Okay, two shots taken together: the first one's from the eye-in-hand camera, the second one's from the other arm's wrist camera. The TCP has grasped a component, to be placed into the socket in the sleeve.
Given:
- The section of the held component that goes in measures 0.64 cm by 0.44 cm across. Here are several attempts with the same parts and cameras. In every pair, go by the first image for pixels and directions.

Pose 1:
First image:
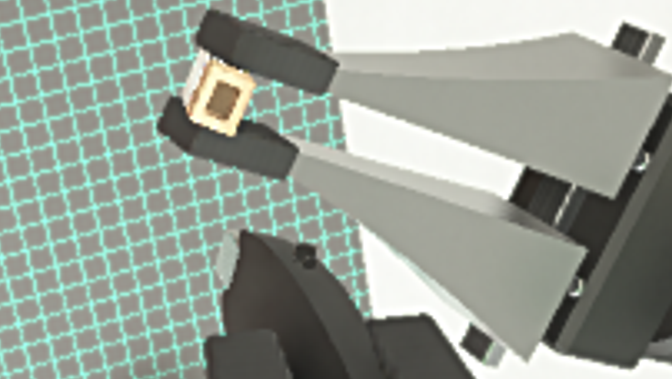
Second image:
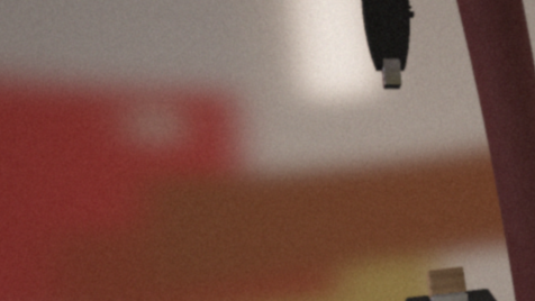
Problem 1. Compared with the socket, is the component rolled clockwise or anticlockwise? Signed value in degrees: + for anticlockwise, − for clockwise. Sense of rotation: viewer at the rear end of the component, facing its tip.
+8
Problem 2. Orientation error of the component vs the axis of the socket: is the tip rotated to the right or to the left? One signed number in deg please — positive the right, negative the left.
-6
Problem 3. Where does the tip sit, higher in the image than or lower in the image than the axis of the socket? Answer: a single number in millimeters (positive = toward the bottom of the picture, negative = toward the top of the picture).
+7.8
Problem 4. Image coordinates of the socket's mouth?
(222, 101)
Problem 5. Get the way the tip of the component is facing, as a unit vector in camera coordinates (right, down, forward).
[-0.14, -0.25, 0.96]

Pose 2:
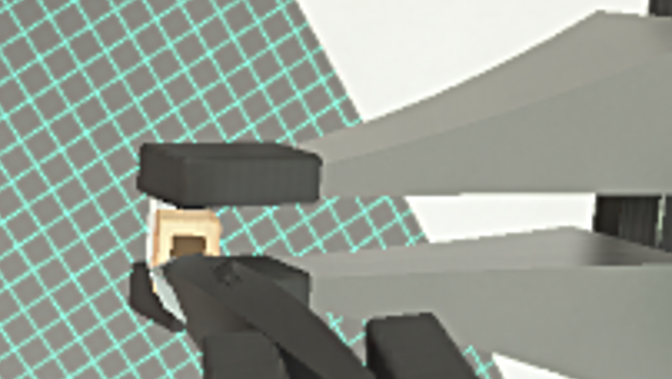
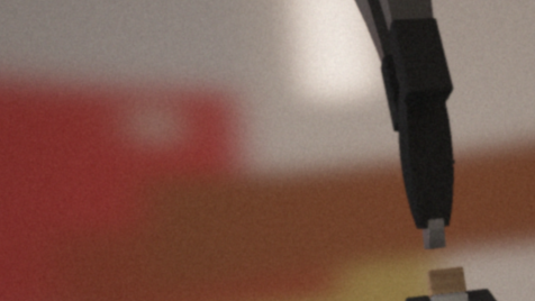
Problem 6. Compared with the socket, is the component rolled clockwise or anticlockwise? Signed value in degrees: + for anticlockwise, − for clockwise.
+26
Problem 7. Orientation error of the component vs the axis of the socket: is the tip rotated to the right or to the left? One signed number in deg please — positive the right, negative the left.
-16
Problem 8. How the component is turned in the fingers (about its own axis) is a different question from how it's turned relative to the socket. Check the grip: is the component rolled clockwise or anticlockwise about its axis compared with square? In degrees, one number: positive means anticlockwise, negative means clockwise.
+17
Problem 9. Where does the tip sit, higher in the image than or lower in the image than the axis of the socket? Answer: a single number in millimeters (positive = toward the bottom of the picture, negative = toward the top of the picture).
+1.3
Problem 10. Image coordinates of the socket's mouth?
(187, 258)
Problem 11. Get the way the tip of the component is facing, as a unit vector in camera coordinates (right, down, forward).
[-0.32, -0.16, 0.93]
